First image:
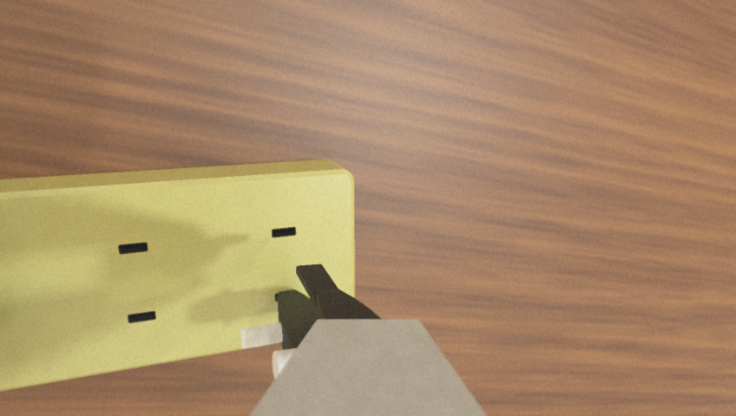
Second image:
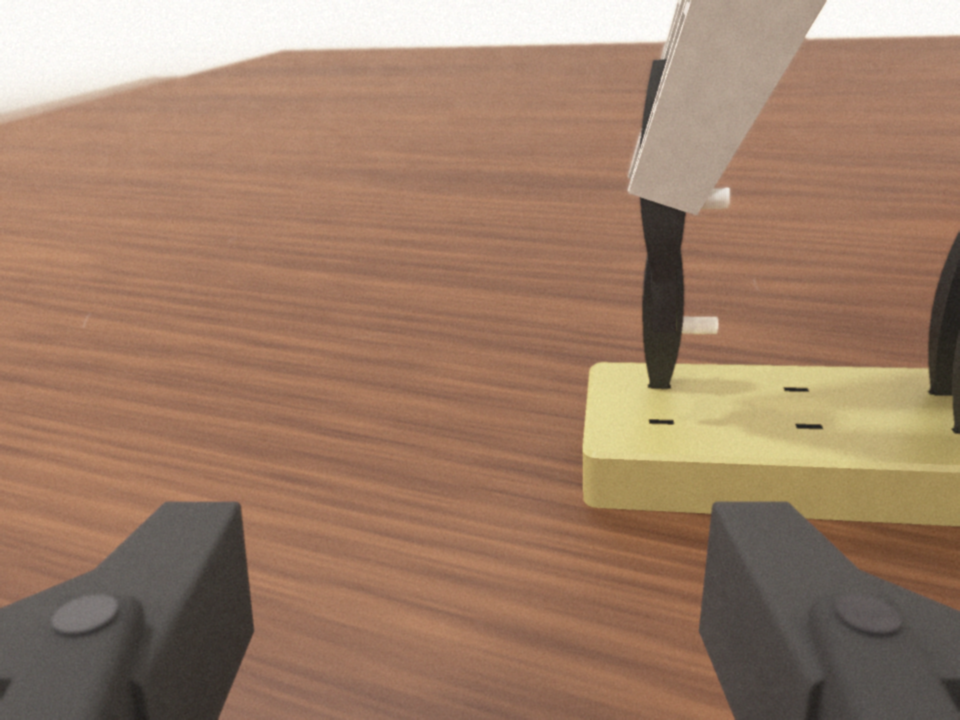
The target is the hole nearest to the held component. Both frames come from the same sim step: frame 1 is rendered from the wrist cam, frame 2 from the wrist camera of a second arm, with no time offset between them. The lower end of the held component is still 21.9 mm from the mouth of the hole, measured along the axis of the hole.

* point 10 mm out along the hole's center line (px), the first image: [293, 247]
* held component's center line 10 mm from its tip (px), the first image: [325, 294]
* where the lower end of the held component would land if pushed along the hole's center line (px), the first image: [285, 232]
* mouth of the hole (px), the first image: [283, 232]
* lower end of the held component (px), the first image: [308, 268]
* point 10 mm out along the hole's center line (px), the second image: [663, 381]
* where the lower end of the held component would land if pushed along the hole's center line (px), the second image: [660, 421]
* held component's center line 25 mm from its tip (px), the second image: [663, 209]
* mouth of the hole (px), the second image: [661, 421]
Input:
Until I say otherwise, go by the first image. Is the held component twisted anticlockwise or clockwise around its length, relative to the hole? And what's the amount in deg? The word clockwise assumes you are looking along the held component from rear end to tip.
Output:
clockwise, 4°
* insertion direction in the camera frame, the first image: [-0.34, -0.25, 0.91]
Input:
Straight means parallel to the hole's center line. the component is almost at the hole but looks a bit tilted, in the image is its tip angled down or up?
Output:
its tip is angled up.
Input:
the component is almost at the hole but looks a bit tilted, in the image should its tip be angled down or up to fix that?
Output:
its tip should be angled down.
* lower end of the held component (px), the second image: [664, 331]
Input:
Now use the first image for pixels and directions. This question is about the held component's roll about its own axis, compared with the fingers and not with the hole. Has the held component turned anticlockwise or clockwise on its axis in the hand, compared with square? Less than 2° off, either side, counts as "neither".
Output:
clockwise
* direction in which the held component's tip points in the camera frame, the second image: [0.09, 0.92, 0.38]
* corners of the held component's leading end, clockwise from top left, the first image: [295, 265], [321, 263], [321, 270], [295, 272]
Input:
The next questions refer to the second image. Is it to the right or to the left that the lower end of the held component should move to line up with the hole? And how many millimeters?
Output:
right, 0.2 mm
